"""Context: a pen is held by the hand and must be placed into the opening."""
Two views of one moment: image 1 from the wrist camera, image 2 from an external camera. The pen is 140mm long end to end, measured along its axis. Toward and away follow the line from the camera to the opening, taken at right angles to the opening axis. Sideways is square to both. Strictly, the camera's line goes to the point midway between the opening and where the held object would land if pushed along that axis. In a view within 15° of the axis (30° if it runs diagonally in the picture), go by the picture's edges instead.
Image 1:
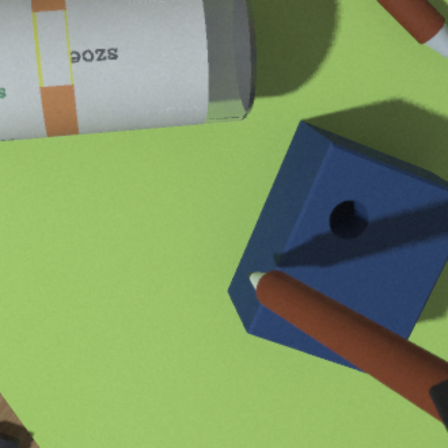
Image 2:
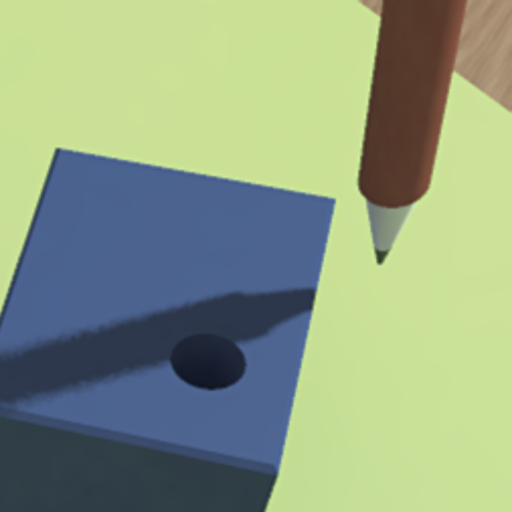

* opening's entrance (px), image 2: (208, 361)
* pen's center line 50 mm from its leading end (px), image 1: (321, 317)

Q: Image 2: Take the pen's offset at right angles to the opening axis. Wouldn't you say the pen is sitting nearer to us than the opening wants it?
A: No

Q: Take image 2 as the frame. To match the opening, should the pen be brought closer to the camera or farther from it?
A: Closer

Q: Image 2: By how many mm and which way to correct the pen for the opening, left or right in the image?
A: 21.2 mm left

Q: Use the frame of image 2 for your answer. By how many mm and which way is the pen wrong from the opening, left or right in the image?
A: 21.2 mm right

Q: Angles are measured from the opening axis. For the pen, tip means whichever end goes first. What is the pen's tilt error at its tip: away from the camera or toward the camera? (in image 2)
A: The tip is off by 9° away from the camera.
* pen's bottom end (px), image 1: (249, 274)
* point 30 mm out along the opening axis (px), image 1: (379, 248)
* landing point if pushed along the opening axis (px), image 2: (372, 281)
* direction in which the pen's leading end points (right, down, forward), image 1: [-0.29, -0.24, 0.93]
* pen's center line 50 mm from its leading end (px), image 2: (420, 24)
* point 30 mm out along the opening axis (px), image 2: (246, 219)
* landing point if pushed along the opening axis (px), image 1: (246, 269)

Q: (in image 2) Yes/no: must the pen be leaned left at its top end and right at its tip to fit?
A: no
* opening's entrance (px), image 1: (348, 219)
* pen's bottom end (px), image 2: (380, 262)

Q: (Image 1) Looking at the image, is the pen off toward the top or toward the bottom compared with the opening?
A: It's off toward the bottom of the image.

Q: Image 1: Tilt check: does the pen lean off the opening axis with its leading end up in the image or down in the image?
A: down

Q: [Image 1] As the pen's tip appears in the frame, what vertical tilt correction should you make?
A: Tip tilted up
